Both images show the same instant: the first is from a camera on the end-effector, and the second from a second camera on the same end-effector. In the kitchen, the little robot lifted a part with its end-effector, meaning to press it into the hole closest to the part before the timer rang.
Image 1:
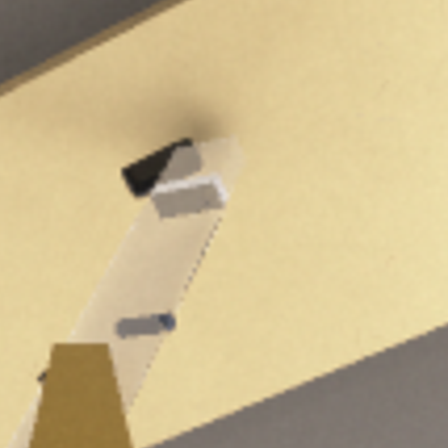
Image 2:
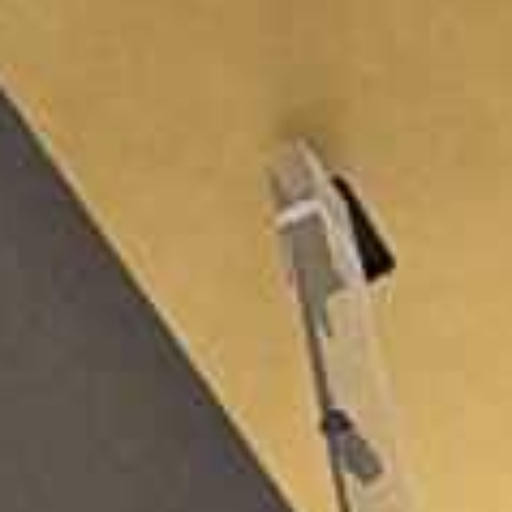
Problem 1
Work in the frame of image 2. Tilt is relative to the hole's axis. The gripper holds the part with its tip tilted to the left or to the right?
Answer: The tip is tilted to the left.
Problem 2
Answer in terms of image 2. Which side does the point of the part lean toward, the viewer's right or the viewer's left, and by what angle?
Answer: The viewer's left, 11°
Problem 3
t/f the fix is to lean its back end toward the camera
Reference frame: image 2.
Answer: true
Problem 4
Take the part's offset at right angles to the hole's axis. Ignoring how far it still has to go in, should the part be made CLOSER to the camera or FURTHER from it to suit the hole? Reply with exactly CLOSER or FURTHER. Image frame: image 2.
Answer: FURTHER
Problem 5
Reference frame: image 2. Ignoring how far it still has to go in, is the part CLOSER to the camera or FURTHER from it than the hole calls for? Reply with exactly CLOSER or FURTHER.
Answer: CLOSER
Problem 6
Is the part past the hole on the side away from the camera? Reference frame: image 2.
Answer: No
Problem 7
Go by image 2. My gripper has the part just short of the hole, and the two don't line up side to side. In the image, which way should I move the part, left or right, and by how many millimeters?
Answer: Right, 3.0 mm
